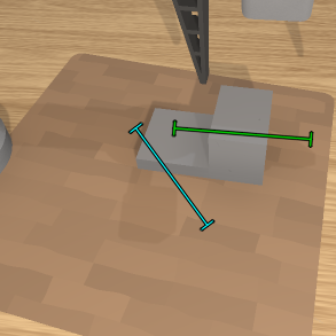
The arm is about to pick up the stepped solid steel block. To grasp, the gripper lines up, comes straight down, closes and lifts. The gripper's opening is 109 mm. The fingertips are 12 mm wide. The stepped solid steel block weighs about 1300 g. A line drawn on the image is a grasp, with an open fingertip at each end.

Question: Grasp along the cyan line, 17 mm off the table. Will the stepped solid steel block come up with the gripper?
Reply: No.
